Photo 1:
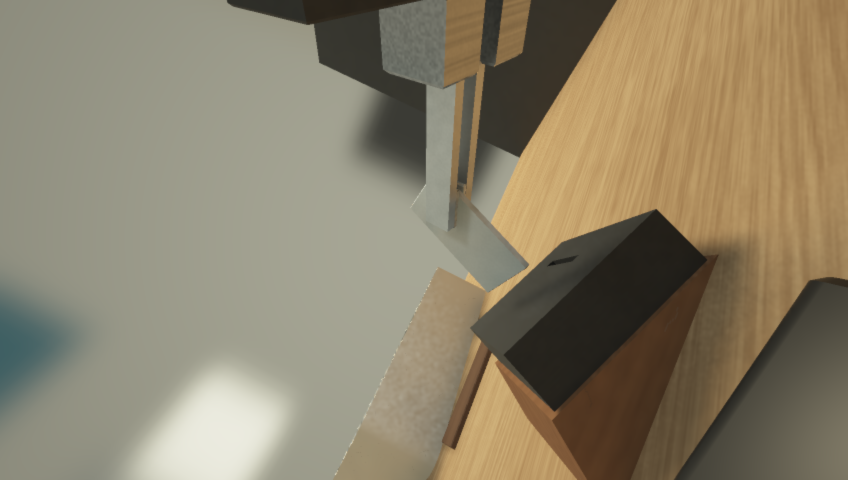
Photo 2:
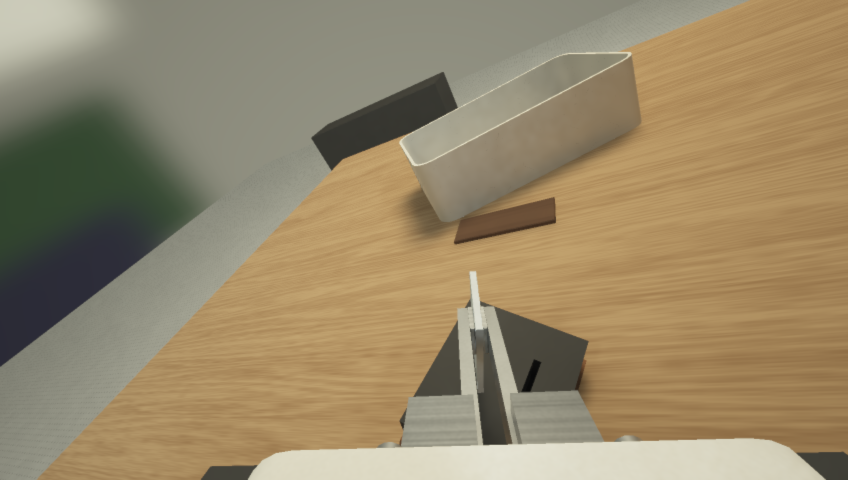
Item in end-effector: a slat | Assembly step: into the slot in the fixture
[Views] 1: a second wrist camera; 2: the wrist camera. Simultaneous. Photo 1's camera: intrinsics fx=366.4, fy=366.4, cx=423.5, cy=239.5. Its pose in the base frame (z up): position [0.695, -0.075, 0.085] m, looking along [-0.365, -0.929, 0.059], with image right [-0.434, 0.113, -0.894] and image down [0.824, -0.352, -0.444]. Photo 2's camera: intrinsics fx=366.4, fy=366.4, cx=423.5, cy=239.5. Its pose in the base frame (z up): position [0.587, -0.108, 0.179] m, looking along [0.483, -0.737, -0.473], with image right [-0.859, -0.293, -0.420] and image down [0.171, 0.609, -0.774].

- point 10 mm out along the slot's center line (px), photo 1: (541, 240)
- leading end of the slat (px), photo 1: (507, 279)
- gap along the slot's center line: 8.7 mm
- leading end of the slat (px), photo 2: (477, 364)
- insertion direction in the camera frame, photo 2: [0.11, 0.73, 0.68]
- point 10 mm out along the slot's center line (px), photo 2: (530, 373)
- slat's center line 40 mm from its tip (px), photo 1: (428, 195)
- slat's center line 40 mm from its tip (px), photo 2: (475, 303)
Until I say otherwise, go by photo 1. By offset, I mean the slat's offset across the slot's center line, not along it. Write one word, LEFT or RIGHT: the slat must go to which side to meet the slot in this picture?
RIGHT
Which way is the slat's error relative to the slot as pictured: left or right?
Left
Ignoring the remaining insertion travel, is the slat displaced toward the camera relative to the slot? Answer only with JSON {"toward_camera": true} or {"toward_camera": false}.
{"toward_camera": true}
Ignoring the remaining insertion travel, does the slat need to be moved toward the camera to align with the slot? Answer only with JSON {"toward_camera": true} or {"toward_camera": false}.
{"toward_camera": false}
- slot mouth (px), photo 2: (528, 385)
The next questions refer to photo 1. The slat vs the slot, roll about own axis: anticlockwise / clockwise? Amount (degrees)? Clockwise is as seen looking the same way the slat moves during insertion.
anticlockwise, 29 degrees
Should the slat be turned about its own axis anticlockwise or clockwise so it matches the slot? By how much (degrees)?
clockwise, 29 degrees
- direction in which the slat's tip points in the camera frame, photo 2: [0.11, 0.73, 0.68]
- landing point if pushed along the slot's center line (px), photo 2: (478, 374)
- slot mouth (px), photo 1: (561, 261)
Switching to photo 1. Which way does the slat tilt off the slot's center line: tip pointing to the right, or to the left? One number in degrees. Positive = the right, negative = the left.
0
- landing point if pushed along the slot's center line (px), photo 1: (525, 299)
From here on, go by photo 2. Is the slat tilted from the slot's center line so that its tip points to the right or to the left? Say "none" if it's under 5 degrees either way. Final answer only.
none
